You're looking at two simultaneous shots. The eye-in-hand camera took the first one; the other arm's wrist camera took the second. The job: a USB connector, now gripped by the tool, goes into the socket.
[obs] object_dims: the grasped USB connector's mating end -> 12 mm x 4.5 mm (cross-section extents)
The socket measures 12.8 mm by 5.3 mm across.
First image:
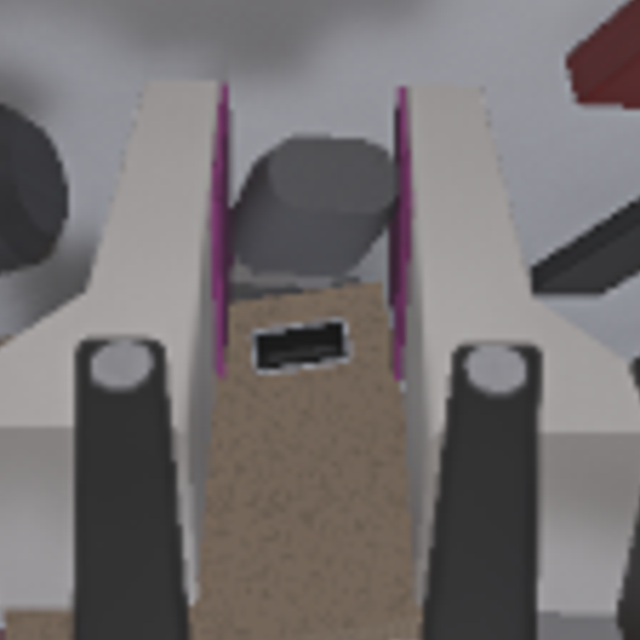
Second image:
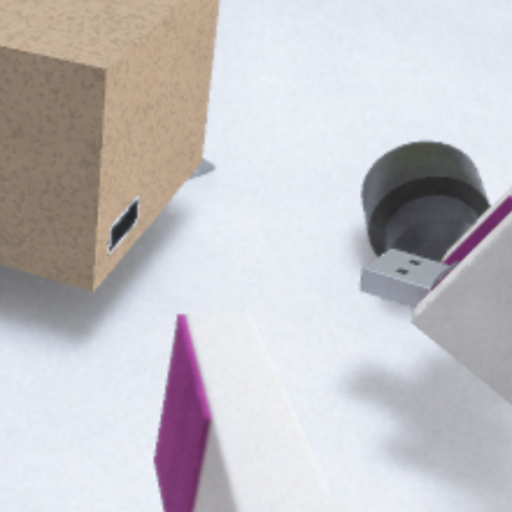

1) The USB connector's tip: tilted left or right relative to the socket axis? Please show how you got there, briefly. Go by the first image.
Tip at [276, 266]
30 mm back along its center line: [330, 181]
If it were straight, that would be at [271, 166]
The difference has a component of 58.6 px right
At about 10.48 px/mm, that's 58.6 / 10.48 = 5.6 mm
Its tail end leans asin(5.6 / 30) = 11° that way, so its tip points left
=> Left

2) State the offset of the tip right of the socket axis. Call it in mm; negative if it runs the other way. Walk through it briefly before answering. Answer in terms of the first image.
Tip at [276, 266], socket at [300, 346]
Gap along the axis ≈ 45.7 mm
Pushed straight in, it lands at [281, 369]
Its miss has a component of 18.6 px left
Scale that way ≈ 7.06 px/mm
Offset = 18.6 / 7.06 = 2.6 mm
=> -2.6

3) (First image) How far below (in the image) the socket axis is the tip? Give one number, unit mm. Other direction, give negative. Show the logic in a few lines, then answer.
Tip at [276, 266], socket at [300, 346]
Gap along the axis ≈ 45.7 mm
Pushed straight in, it lands at [281, 369]
Its miss has a component of 23.2 px down in the image
Scale that way ≈ 7.06 px/mm
Offset = 23.2 / 7.06 = 3.3 mm
=> 3.3

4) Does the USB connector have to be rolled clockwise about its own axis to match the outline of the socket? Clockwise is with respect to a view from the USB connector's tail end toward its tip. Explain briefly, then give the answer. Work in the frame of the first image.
Across its tip, its midline runs from [224, 262] to [328, 270]
Matched to the socket, that would run from [224, 271] to [327, 261]
So it's rolled about 9° clockwise
=> No

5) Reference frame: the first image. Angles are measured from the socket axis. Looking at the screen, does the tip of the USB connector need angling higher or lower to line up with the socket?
Lower

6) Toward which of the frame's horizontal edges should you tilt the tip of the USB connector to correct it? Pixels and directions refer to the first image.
Toward the bottom edge
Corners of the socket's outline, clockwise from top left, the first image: [253, 334], [342, 321], [348, 357], [258, 371]
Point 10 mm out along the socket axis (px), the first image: [300, 326]
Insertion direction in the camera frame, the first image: [-0.02, 0.46, 0.89]
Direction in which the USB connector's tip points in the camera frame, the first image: [-0.20, 0.42, 0.89]
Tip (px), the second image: [374, 269]
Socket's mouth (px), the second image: [123, 224]
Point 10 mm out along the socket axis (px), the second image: [173, 238]
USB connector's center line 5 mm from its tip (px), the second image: [402, 277]
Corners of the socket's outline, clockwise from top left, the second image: [138, 197], [136, 221], [109, 252], [110, 228]
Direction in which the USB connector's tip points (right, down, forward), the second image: [-0.75, -0.29, 0.59]
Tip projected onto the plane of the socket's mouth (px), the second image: [131, 204]

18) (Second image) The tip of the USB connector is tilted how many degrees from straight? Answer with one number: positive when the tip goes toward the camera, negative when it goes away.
-11°

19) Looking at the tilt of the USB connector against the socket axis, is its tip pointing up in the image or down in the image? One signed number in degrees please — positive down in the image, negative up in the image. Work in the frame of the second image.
-2
